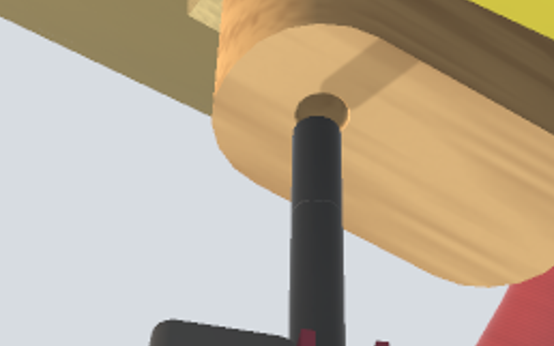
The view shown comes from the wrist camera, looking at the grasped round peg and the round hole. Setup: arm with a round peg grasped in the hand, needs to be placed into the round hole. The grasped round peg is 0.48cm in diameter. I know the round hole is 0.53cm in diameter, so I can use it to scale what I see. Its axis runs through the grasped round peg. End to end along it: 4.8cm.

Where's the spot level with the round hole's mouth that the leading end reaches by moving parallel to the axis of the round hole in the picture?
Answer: (316, 111)

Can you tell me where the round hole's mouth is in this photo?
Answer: (322, 115)

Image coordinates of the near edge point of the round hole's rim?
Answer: (322, 94)

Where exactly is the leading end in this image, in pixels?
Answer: (316, 132)

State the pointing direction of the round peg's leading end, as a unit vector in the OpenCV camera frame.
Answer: [0.01, -0.49, 0.87]

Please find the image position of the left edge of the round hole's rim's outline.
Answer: (296, 115)

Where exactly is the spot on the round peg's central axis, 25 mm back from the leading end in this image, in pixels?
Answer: (316, 317)

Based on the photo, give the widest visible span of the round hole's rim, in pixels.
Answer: 52 px

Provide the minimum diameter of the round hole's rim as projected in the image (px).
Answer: 41 px
